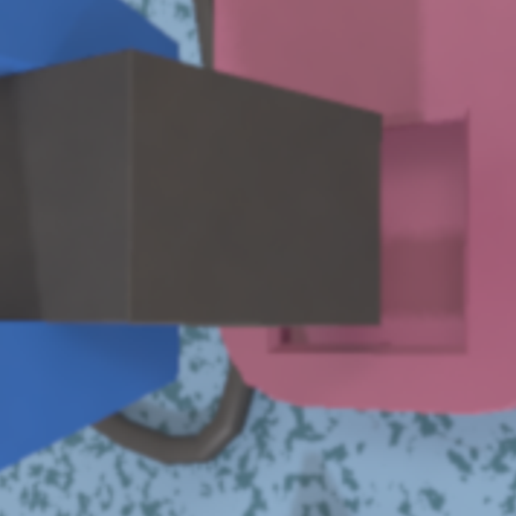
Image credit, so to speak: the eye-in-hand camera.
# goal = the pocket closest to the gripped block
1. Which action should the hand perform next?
It's lined up and straight, so guide it straight in.
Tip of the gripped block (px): (295, 226)
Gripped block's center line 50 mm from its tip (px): (49, 196)
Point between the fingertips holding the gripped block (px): (162, 214)
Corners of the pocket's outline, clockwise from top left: (275, 139), (459, 115), (459, 344), (274, 343)
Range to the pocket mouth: 19.9 cm
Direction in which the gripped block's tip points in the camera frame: [0.66, 0.00, 0.75]
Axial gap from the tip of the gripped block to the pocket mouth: 16.2 mm
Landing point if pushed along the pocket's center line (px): (355, 233)
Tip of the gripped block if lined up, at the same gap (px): (302, 229)
